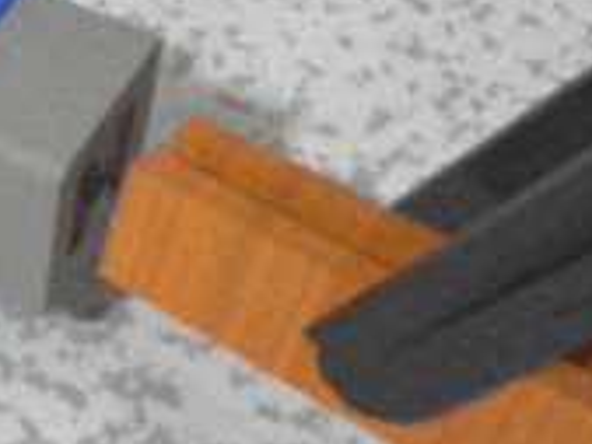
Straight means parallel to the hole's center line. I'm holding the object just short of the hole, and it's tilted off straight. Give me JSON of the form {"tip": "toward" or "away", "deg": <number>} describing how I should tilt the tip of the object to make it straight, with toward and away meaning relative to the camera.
{"tip": "toward", "deg": 5}

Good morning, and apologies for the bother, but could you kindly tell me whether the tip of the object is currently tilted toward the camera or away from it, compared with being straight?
Away

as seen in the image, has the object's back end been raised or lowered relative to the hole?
it's been lowered.

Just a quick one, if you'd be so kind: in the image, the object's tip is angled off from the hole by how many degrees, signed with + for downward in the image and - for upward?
-5°
